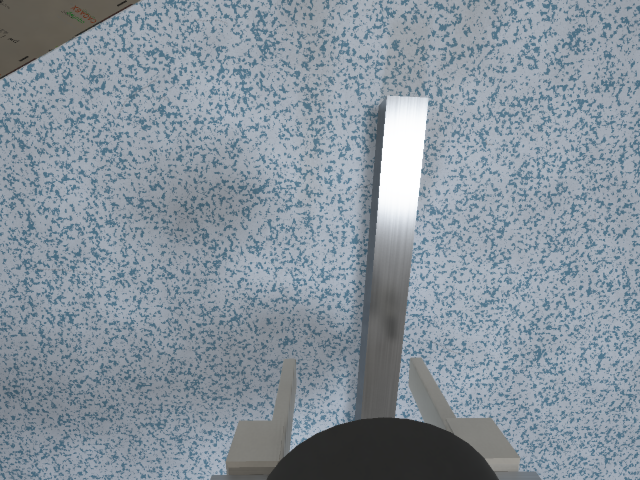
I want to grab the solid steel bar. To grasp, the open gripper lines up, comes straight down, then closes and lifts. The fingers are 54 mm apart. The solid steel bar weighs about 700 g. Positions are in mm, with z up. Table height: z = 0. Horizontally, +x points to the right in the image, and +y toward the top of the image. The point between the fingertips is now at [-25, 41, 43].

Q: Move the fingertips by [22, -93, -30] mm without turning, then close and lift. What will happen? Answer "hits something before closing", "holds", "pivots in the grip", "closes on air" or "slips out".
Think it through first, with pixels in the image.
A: Open fingertips: [335, 476] and [421, 475]
Their height above the table: 13 mm
Way in: clear.
The fingers overlap it by 7 mm from their tips.
Width at the pads: 19 mm
Once gripped, the pads press on it head-on.
Weight: about 700 g
Center of mass: [383, 307], 108 mm horizontally from the middle of where it's gripped
That's more twist than the pads can resist.
Answer: pivots in the grip

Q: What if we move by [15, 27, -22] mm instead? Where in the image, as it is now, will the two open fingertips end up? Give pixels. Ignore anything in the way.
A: [325, 302] and [427, 301]

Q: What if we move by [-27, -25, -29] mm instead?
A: [253, 380] and [345, 379]

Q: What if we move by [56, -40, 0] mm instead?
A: [407, 444] and [514, 443]

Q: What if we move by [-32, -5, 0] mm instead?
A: [229, 383] and [341, 382]

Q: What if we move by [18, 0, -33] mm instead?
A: [330, 338] and [422, 337]

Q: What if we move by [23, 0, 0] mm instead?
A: [344, 372] and [457, 371]
